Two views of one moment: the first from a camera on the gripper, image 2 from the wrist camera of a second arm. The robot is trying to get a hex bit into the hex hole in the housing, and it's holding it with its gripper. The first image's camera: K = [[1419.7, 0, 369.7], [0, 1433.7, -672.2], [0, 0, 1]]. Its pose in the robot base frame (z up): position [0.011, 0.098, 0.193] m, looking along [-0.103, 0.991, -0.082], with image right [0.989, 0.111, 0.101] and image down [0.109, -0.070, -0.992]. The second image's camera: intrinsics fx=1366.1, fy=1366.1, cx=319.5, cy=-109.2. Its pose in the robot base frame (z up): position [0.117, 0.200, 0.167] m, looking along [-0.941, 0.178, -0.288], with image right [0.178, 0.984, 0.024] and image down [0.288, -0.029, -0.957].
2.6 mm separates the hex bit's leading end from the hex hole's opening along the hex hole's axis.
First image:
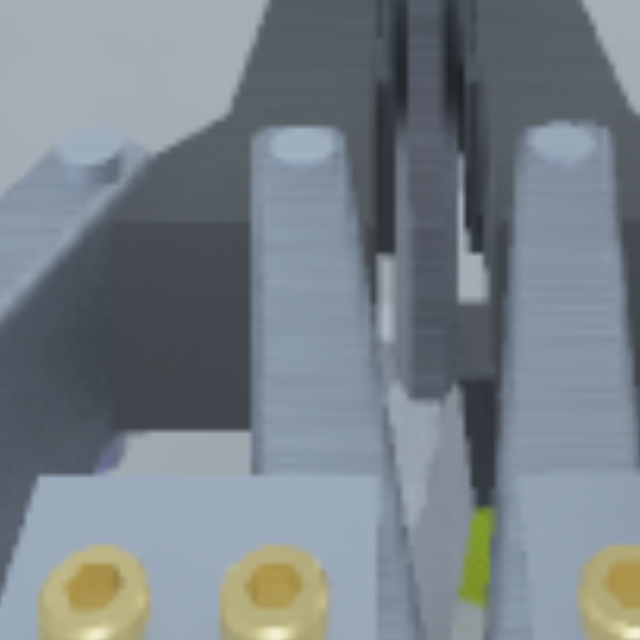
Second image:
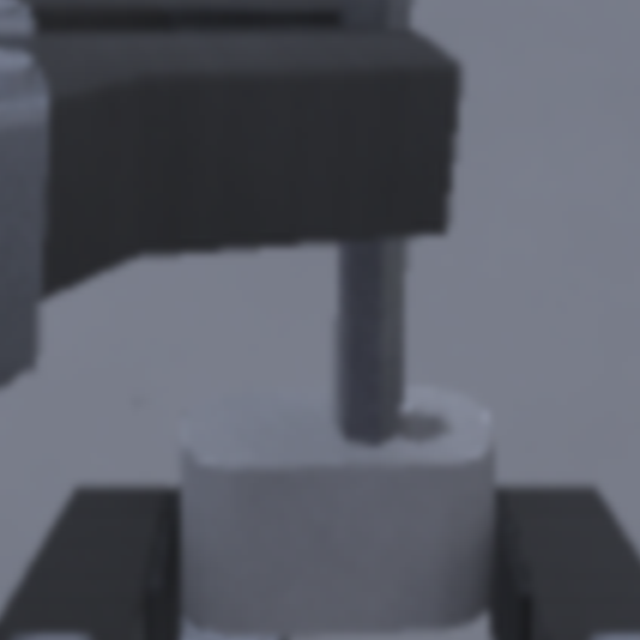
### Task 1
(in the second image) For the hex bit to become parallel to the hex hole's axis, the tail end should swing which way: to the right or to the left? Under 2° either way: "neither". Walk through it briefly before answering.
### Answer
Tip at (368, 430)
30 mm back along its center line: (374, 119)
If it were straight, that would be at (370, 108)
The difference has a component of 4.2 px to the right
At about 11.22 px/mm, that's 4.2 / 11.22 = 0.4 mm
Its tail end leans asin(0.4 / 30) = 1° that way, so its tip points to the left
Answer: neither

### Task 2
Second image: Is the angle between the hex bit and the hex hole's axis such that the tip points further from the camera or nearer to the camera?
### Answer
further

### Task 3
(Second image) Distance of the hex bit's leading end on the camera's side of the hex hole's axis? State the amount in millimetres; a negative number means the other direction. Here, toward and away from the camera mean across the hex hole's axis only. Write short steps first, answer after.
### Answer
The second image: tip at (368, 430), hex hole at (414, 423)
The first image: tip at (426, 381), hex hole at (373, 361)
Let g be the gap along the axis, d the offset away from the second image's camera, and s the offset to the right in the second image
s ≈ -4.3 mm
In the second image it looks -0.8 mm out along the axis: 0.91 g + 0.42 d + 0.01 s = -0.8
In the first image it looks 4.8 mm across the axis (right is positive): -0.9 d + 0.43 s = 4.8
Solving: g = 2.6 mm, d = -7.4 mm
Answer: 7.4
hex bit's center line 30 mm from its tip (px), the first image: (424, 75)
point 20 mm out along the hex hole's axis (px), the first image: (348, 165)
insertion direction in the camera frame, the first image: [0.13, 0.99, 0.03]
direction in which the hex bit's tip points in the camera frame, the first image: [0.01, 1.00, 0.06]
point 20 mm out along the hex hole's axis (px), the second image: (416, 220)
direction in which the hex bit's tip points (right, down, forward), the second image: [-0.01, 0.98, 0.18]
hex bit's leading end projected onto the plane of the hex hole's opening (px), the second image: (368, 458)
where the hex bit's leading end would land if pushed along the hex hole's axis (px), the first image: (430, 407)

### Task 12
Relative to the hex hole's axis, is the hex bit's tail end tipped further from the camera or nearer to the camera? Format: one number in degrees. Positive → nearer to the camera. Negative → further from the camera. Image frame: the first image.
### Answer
2

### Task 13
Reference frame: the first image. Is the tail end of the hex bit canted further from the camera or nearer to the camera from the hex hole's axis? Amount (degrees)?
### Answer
nearer, 2°

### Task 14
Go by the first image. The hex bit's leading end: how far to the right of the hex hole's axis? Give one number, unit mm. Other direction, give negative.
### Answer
5.0

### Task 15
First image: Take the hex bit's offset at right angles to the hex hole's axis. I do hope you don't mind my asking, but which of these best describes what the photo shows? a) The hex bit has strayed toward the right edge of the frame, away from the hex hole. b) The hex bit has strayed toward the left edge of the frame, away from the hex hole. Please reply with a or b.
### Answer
a

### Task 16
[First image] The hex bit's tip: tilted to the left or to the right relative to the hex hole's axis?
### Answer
left

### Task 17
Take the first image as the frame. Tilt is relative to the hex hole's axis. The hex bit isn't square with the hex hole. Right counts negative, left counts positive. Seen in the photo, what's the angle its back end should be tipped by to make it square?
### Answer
7°
